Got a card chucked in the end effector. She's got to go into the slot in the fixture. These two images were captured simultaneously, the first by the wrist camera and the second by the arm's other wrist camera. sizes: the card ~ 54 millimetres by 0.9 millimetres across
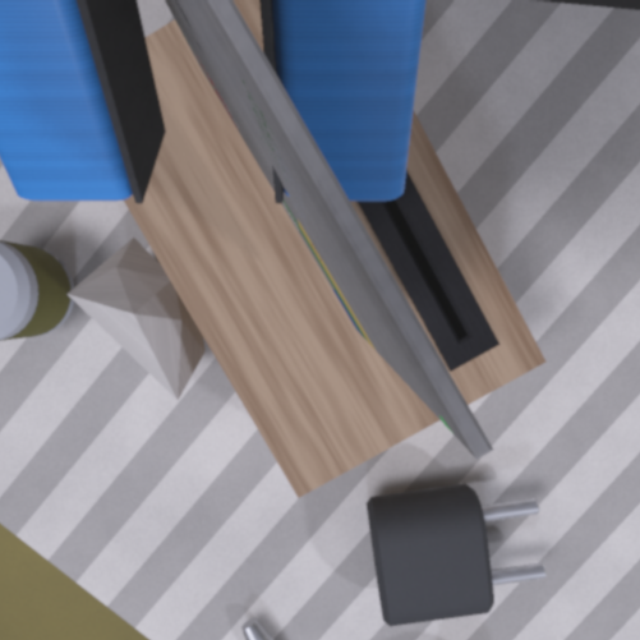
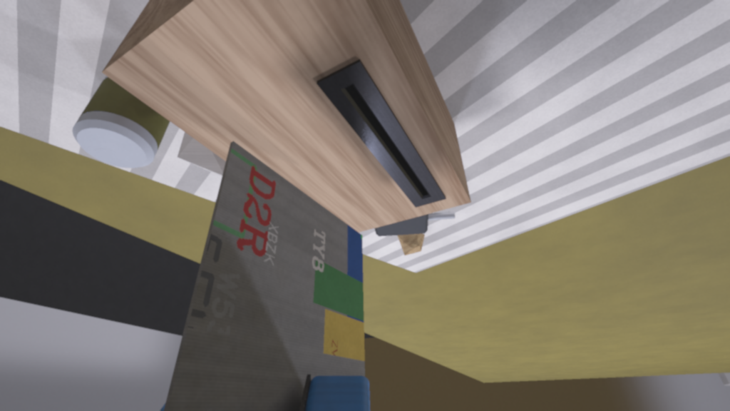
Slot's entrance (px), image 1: (403,225)
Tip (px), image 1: (283,202)
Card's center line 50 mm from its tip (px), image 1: (255,131)
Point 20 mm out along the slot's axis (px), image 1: (418,211)
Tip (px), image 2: (310,198)
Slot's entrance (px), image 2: (394,153)
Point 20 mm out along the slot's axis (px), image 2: (399,208)
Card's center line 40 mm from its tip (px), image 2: (298,357)
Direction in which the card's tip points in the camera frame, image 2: [-0.01, -0.85, 0.52]
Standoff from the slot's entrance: 1.77 cm
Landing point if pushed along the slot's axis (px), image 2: (315,149)
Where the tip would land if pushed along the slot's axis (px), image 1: (289,216)
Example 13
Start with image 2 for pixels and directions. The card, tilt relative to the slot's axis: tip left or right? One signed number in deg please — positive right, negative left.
-1
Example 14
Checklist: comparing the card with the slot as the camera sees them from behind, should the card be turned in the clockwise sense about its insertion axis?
Yes
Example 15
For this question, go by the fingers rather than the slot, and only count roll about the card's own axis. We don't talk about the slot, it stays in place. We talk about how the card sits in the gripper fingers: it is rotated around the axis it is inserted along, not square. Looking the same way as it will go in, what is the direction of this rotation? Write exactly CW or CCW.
CCW
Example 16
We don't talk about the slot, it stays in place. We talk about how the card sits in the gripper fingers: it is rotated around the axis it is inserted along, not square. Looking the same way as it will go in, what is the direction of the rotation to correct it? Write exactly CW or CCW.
CW
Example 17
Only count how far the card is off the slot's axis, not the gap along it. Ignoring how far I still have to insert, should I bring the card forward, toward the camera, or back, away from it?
I should bring it back.
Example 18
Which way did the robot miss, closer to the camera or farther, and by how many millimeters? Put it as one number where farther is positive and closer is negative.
-1.4 mm
